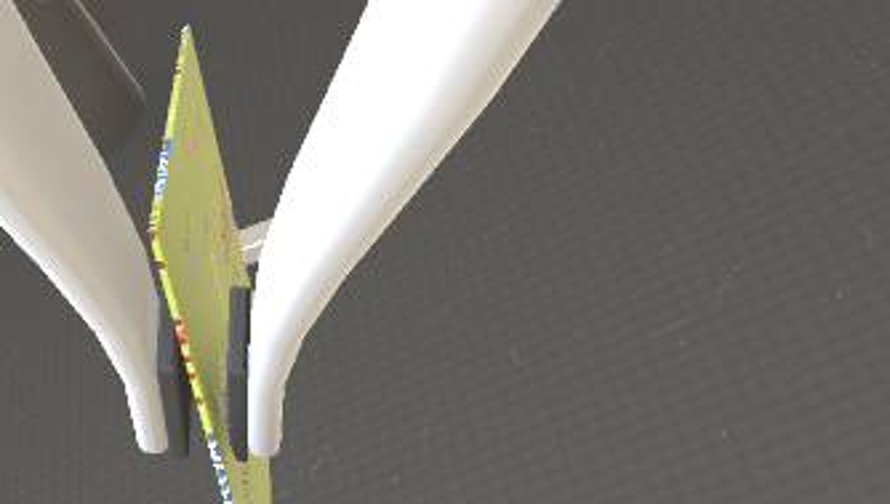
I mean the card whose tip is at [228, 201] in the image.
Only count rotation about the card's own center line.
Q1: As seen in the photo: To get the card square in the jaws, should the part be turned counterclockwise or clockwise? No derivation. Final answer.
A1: clockwise

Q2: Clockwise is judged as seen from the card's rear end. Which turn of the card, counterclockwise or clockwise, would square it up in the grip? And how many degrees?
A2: clockwise, 14°

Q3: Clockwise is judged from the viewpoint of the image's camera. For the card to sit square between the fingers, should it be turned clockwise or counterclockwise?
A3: clockwise
